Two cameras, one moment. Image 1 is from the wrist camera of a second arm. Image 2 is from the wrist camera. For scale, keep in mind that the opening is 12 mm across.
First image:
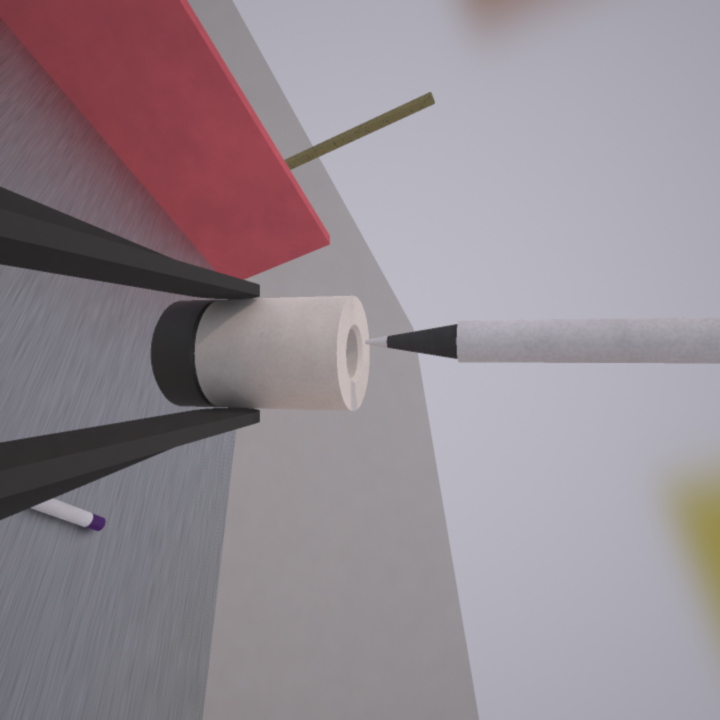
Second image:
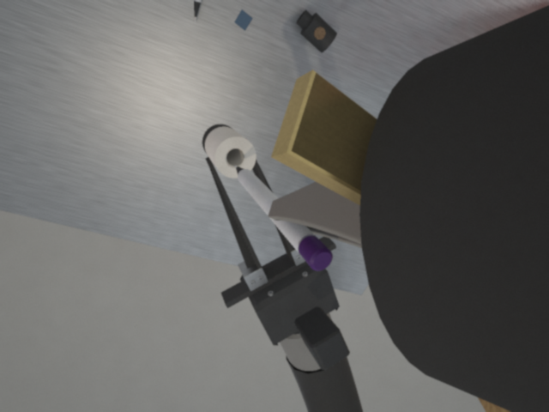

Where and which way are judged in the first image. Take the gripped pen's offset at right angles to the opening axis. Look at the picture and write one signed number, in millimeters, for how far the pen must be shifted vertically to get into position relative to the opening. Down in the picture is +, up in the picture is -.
+2.7 mm
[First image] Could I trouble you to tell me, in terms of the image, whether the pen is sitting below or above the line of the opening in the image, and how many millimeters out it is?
Above, 2.7 mm
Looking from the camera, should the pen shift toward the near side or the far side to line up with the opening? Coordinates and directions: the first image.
Far side
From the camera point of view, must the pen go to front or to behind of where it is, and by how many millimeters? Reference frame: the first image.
To behind, 3.7 mm
